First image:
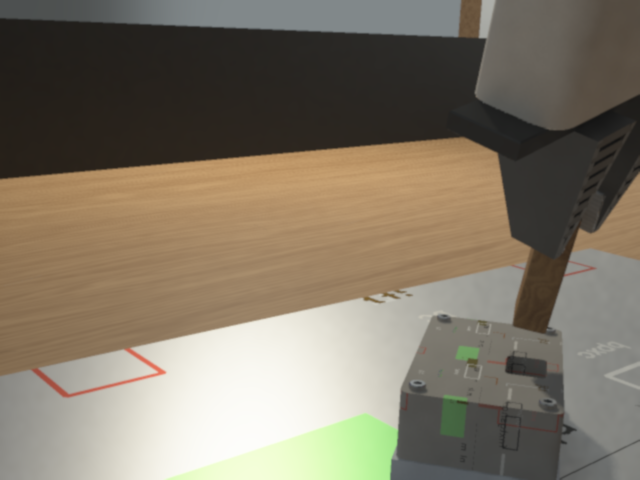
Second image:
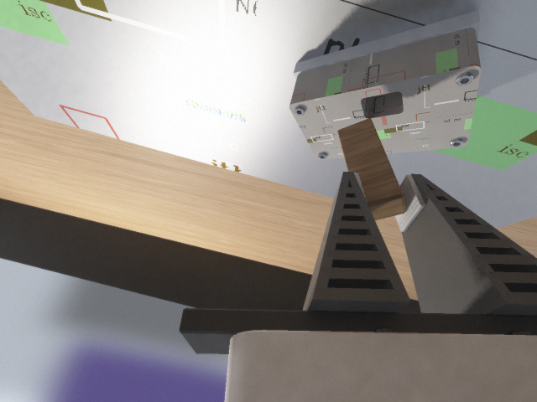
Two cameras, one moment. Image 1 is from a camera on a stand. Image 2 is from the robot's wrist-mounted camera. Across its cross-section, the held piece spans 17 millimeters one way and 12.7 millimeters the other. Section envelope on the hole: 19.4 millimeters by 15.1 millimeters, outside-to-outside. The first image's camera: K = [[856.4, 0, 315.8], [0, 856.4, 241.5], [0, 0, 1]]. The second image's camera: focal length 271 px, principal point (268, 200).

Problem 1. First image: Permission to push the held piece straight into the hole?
Not yet. Tilt the held piece's tail end 9° left and 18° away from the camera, pivoting on its leading end. Move the held piece 11.8 mm toward the camera. Then slide it straight in.

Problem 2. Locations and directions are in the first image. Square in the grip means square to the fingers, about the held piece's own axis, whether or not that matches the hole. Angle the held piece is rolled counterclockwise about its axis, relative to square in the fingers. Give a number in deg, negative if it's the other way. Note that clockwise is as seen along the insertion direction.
29

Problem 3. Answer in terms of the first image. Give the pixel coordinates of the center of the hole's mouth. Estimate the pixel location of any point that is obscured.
(526, 366)

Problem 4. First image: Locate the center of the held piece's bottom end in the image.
(529, 319)

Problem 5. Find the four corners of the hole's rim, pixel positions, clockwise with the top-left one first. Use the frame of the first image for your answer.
(507, 355), (547, 360), (546, 379), (504, 373)

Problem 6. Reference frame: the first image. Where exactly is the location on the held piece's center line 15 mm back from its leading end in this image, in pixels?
(539, 287)

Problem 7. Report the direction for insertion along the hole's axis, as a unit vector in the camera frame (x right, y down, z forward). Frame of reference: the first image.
[-0.04, 0.97, 0.24]

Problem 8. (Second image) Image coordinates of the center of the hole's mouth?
(381, 105)

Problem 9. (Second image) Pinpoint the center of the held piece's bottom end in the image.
(356, 132)

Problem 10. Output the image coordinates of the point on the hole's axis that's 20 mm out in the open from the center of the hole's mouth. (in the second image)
(379, 136)

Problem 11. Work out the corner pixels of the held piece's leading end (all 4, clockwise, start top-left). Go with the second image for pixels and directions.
(339, 129), (368, 118), (372, 134), (344, 144)

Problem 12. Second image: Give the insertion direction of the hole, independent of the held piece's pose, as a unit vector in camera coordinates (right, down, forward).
[0.23, -0.89, 0.40]

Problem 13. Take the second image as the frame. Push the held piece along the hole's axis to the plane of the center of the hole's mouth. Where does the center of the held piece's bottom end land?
(358, 110)

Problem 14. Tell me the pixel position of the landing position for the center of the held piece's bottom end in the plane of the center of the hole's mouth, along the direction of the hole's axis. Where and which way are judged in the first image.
(525, 355)

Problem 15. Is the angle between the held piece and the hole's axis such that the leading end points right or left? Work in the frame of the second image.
Left
